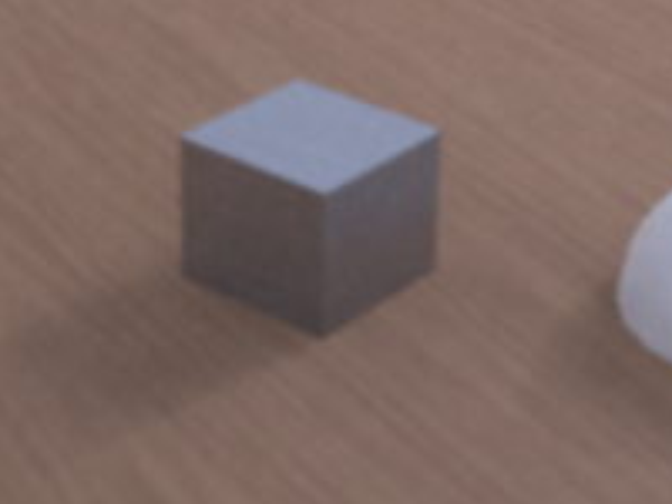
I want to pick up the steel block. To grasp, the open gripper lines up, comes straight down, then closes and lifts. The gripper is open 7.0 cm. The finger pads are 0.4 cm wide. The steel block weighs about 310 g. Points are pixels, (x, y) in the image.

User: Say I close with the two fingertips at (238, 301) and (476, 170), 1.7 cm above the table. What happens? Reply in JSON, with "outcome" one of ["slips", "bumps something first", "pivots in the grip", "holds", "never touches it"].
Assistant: {"outcome": "holds"}
